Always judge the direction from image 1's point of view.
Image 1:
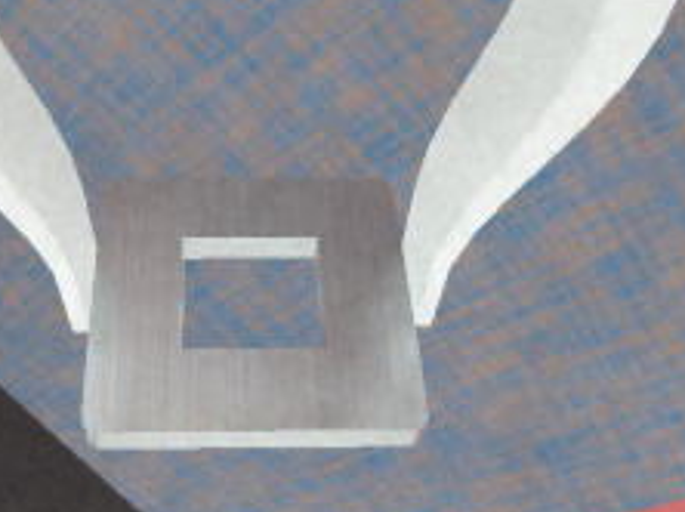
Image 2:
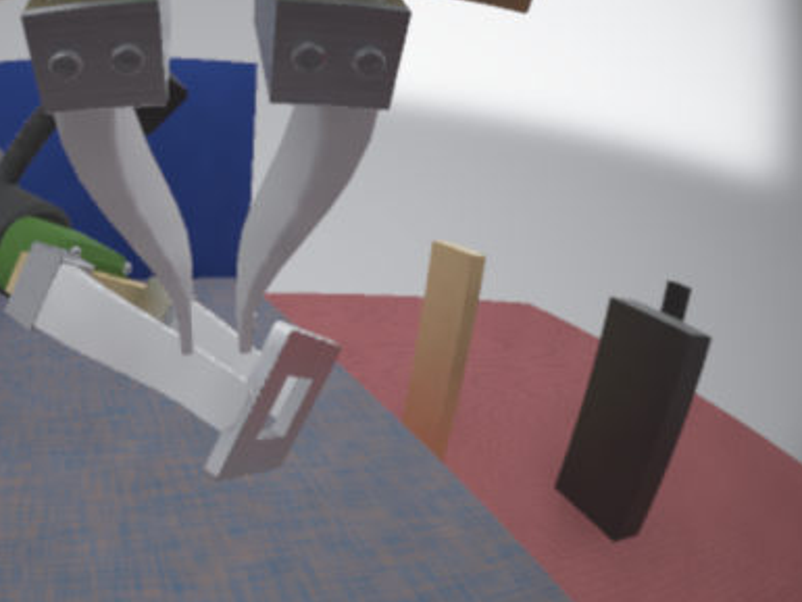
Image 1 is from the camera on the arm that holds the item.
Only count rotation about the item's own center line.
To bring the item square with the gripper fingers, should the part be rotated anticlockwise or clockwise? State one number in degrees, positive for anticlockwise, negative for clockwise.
0
